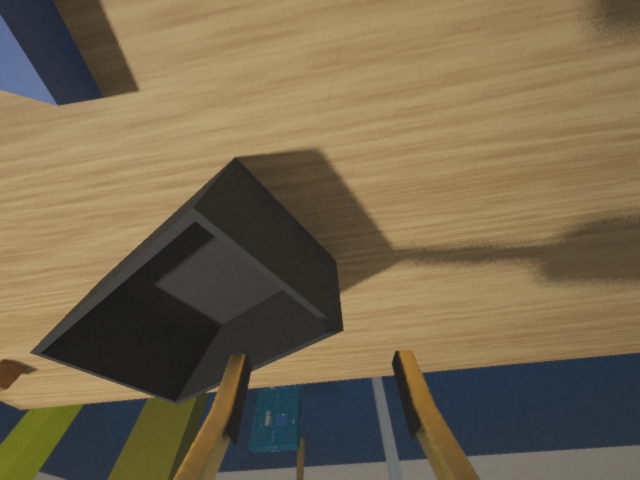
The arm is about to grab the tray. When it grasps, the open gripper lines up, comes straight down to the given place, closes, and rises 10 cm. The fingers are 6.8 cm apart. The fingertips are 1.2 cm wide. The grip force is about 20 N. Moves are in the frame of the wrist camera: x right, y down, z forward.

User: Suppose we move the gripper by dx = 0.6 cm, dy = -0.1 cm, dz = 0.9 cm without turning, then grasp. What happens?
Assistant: The fingers miss it, and close on air.

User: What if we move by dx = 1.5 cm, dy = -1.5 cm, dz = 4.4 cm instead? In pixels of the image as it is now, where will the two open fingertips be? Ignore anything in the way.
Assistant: [291, 304] and [395, 301]

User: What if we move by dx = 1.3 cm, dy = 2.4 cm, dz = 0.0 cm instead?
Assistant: [276, 411] and [419, 408]

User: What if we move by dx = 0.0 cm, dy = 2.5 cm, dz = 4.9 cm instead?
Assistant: [270, 362] and [371, 359]

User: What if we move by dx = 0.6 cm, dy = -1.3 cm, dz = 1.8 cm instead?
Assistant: [270, 321] and [393, 317]
